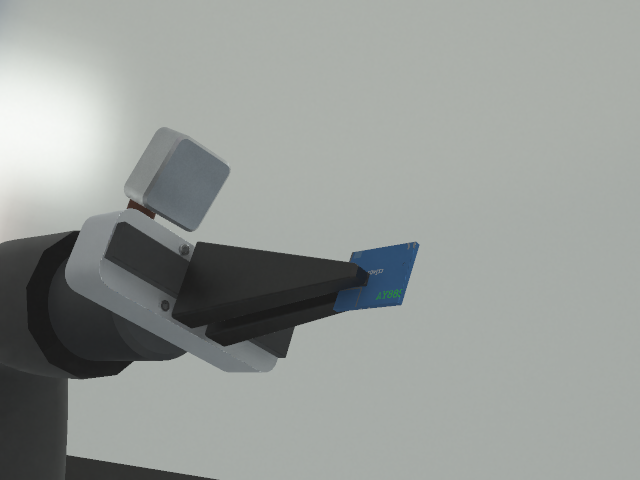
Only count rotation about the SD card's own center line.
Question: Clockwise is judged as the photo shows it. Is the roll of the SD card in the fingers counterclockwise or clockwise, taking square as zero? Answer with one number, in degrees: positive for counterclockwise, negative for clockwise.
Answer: -4

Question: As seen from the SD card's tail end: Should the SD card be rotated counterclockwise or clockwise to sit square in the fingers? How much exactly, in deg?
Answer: 4 deg clockwise

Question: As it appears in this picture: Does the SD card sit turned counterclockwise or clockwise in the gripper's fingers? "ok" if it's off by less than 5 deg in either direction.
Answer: ok

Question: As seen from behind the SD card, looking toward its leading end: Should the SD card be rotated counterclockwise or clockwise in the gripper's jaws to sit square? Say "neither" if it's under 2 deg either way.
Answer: Clockwise
